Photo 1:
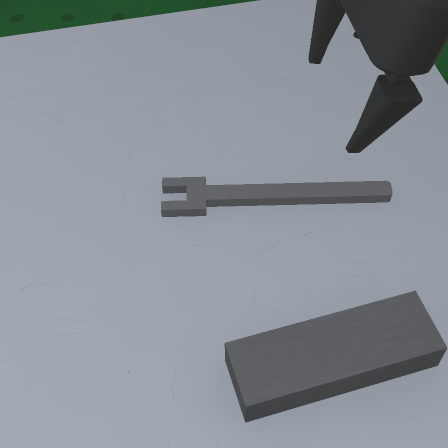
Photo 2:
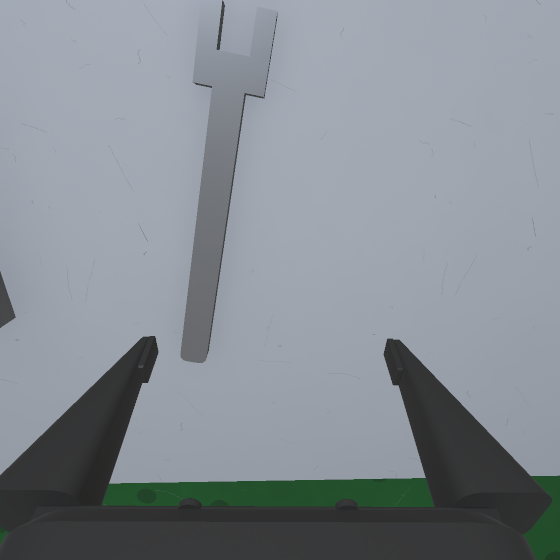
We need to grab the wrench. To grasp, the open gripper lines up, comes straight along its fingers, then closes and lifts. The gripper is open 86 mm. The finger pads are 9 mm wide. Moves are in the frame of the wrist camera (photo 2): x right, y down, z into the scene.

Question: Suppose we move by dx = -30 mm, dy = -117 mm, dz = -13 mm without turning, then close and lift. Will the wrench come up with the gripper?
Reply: No

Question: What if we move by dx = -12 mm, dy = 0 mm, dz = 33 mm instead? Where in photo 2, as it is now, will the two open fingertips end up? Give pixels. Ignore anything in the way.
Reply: [154, 332] and [341, 334]

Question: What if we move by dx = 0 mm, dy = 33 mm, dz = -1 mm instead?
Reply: [156, 432] and [385, 434]

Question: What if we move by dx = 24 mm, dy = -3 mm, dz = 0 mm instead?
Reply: [219, 335] and [446, 337]
